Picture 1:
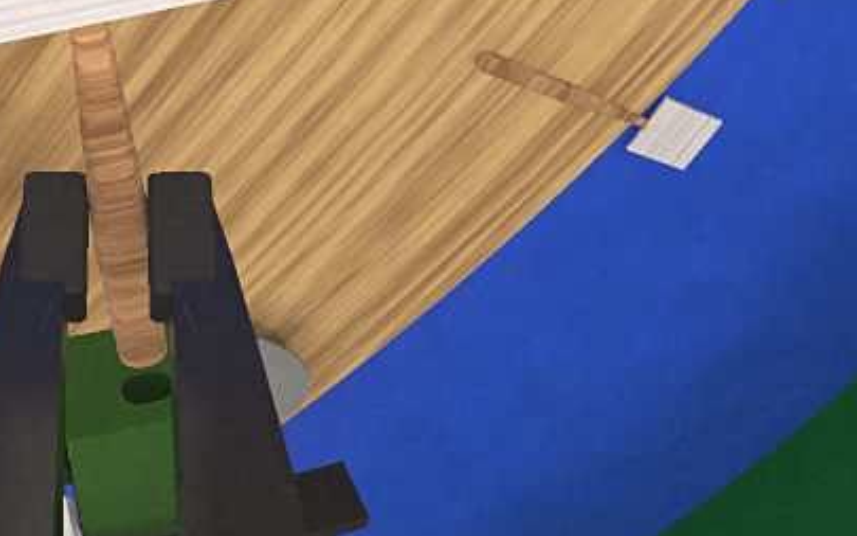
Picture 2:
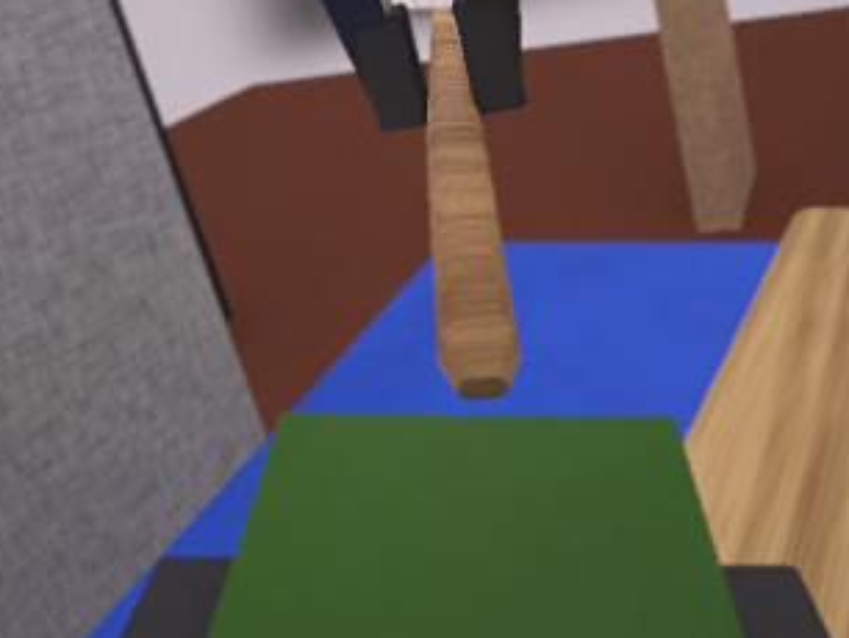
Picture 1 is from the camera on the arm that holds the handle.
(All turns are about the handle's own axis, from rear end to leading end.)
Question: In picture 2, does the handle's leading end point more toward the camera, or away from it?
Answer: toward
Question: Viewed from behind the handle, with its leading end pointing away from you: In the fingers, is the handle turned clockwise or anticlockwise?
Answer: anticlockwise
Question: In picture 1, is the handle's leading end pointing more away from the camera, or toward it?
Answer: away
